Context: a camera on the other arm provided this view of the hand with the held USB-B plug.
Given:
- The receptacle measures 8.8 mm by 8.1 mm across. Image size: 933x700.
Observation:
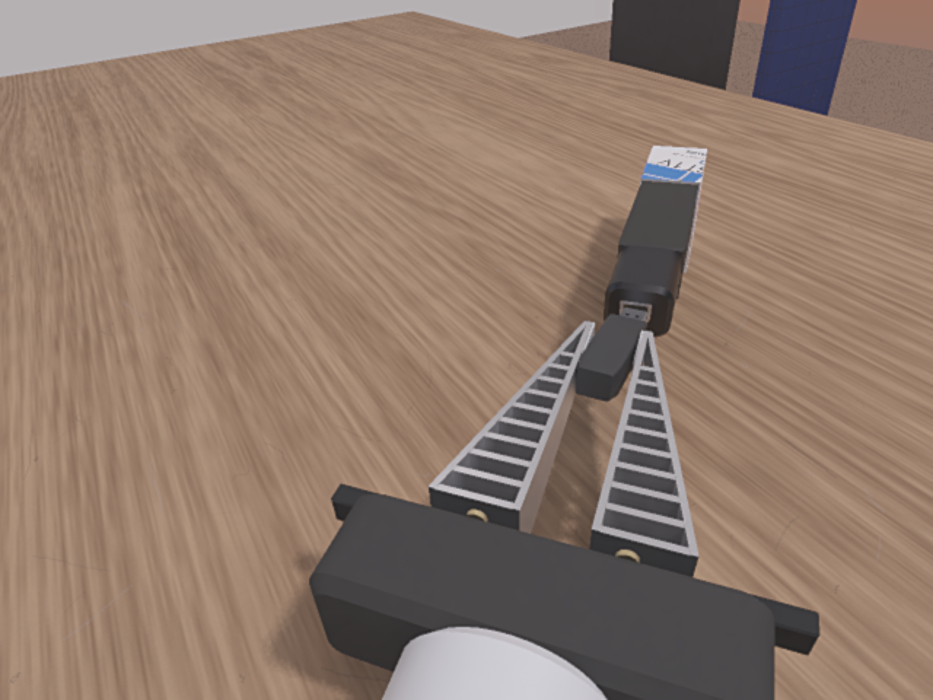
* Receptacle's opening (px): [634, 314]
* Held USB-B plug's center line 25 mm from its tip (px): [616, 347]
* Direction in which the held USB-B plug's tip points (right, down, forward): [0.45, -0.43, 0.79]
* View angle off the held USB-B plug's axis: 27 deg
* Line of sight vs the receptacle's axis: 33 deg
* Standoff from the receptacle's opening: 0.003 m
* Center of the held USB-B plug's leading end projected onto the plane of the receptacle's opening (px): [635, 314]
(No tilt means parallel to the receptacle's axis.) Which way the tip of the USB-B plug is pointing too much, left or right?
It points too much to the right.
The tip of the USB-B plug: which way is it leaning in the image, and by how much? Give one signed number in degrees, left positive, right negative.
-7°
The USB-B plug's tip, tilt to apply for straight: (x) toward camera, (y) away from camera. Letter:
x
